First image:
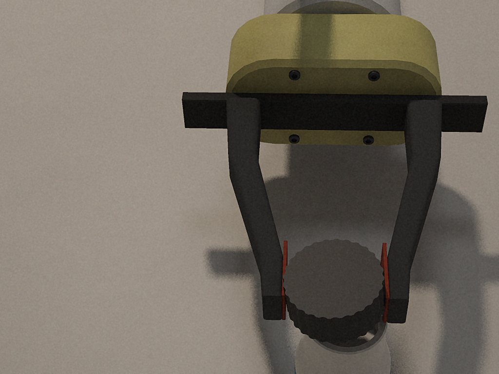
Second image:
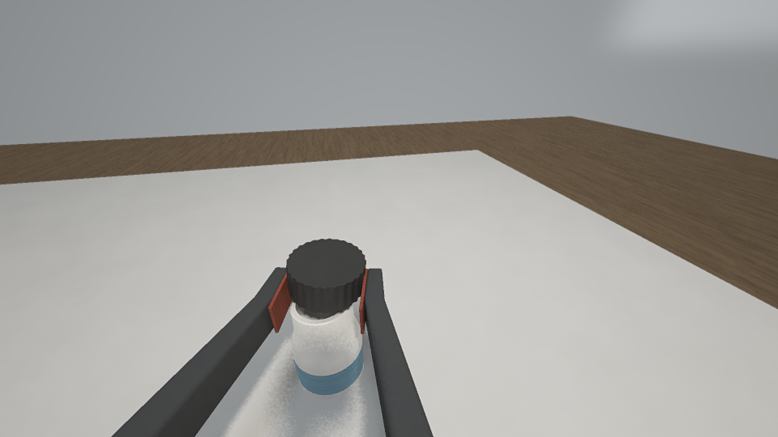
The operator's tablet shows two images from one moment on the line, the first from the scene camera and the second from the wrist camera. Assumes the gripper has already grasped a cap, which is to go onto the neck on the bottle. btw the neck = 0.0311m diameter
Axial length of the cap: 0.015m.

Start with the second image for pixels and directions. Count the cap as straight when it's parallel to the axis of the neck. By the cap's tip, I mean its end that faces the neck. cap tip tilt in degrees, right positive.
-5.6

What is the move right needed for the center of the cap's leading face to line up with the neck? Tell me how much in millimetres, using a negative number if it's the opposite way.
-4

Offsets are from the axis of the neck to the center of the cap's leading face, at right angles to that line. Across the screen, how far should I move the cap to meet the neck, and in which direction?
4 mm to the left

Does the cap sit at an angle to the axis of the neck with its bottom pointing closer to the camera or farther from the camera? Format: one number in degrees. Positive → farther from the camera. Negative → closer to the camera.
3.3
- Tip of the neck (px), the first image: [346, 318]
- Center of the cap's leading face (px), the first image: [336, 302]
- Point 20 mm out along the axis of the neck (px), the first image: [348, 286]
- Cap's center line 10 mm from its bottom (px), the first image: [334, 285]
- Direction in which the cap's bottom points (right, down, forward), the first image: [0.14, 0.69, 0.71]
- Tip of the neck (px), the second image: [321, 300]
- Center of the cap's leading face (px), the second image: [327, 284]
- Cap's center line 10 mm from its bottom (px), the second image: [327, 268]
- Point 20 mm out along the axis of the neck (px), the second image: [316, 268]
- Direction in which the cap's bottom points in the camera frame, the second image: [-0.10, 0.86, 0.50]
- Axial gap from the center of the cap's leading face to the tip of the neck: 10 mm
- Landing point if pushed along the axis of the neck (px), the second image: [329, 300]
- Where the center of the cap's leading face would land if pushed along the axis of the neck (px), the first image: [335, 318]

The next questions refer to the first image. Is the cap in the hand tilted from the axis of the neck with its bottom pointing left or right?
Right

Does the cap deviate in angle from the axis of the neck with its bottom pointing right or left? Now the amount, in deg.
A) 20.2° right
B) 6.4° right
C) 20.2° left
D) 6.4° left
B
